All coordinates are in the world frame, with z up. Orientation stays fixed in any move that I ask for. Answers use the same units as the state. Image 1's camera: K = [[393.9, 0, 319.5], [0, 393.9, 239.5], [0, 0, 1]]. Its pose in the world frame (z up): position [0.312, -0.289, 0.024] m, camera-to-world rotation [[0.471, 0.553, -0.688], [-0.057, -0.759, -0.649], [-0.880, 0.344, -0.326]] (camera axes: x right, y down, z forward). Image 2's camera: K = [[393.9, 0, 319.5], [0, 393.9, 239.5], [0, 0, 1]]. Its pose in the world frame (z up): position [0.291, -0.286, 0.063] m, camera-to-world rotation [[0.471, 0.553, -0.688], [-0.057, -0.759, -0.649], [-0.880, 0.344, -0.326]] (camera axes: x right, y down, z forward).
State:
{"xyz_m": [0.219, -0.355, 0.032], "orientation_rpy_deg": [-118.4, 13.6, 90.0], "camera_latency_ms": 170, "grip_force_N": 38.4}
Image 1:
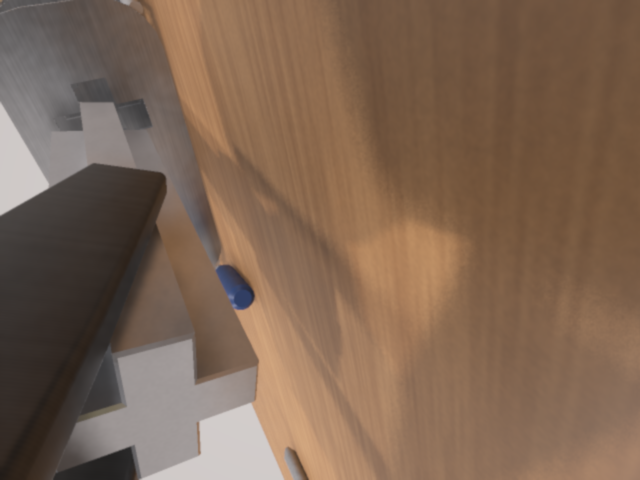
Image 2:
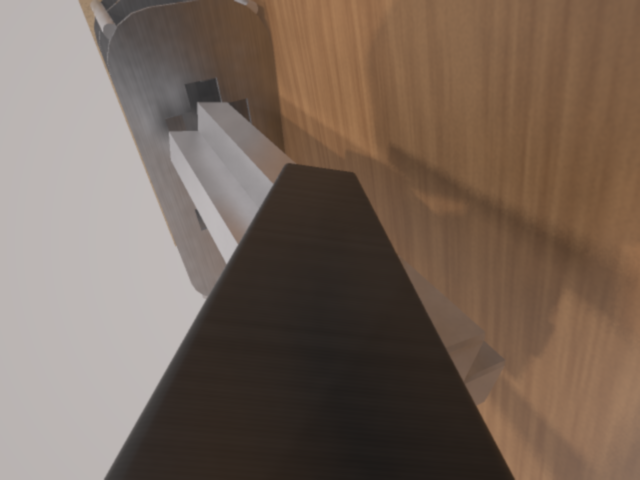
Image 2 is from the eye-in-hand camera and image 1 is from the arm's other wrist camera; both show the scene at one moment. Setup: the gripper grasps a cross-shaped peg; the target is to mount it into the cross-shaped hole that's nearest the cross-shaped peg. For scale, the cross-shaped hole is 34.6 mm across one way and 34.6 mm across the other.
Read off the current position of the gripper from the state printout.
[0.219, -0.355, 0.032]
